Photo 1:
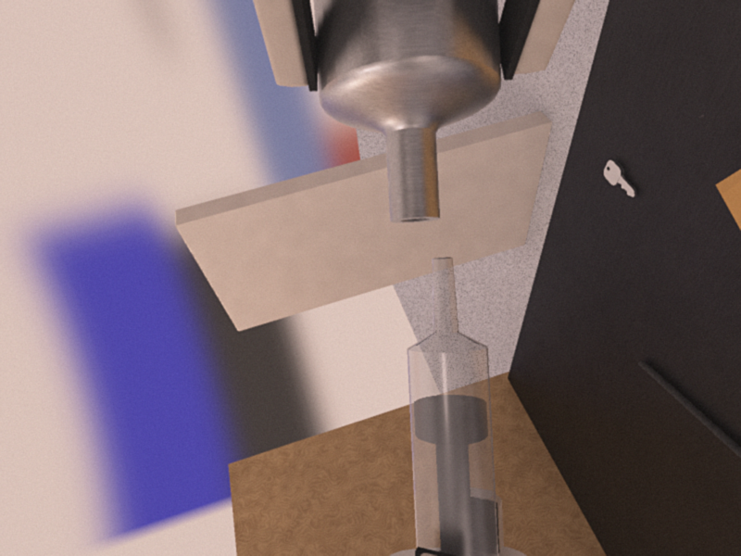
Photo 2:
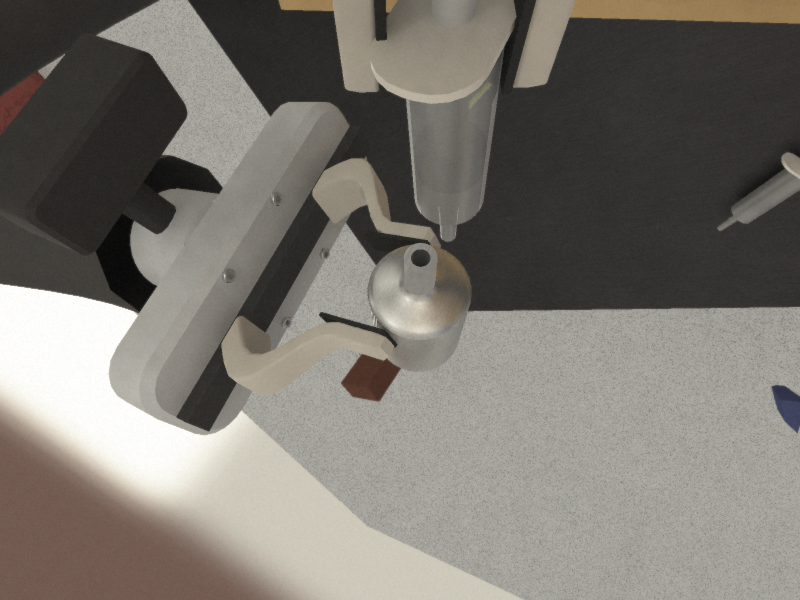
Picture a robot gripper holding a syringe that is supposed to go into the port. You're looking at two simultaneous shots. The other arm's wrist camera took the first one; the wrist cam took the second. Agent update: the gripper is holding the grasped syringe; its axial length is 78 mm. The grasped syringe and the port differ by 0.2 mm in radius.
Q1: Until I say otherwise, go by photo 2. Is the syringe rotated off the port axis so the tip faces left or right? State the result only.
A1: Right
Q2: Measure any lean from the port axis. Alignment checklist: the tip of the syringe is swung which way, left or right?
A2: right
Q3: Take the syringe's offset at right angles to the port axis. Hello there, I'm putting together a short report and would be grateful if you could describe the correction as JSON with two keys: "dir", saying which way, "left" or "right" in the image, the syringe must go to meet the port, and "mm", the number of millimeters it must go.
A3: {"dir": "left", "mm": 7}
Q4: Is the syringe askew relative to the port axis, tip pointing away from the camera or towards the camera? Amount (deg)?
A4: Towards, 1°
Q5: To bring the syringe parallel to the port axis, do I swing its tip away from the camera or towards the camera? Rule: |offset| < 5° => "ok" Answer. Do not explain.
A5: ok
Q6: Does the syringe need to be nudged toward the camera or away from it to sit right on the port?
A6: Toward it
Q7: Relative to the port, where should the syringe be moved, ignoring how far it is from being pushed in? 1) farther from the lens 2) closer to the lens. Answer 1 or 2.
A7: 2
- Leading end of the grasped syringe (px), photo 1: (442, 258)
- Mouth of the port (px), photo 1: (415, 220)
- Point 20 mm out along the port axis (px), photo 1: (420, 327)
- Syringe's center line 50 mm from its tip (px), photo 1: (455, 514)
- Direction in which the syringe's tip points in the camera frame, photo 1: [-0.05, -1.00, 0.02]
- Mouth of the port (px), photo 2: (420, 257)
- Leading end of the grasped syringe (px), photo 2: (448, 235)
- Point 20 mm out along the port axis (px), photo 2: (422, 219)
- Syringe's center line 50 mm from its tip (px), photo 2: (451, 81)
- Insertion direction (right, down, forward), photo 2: [0.03, 0.36, 0.93]
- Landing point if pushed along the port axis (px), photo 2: (446, 248)
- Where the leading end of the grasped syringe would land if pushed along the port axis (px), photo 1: (440, 221)
